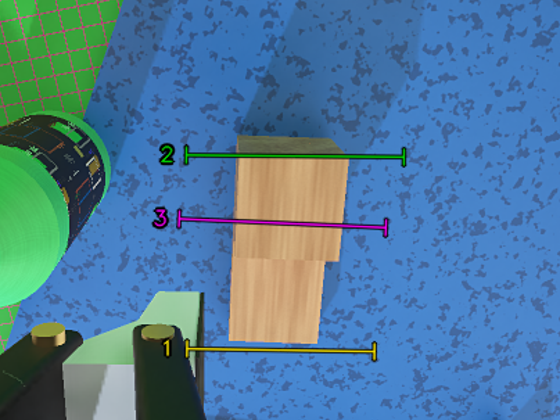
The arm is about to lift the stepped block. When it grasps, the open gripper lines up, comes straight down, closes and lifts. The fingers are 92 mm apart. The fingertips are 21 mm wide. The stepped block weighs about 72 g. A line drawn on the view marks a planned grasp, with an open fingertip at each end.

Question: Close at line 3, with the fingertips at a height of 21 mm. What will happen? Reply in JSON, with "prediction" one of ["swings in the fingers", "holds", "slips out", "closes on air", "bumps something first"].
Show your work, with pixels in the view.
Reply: Open fingertips: (179, 218) and (385, 227)
Way in: clear.
The fingers overlap it by 26 mm from their tips.
Width at the pads: 42 mm
Once gripped, the pads press on it head-on.
Weight: about 72 g
Center of mass: (282, 222), 2 mm horizontally from the middle of where it's gripped
The pads can hold that.
Answer: {"prediction": "holds"}
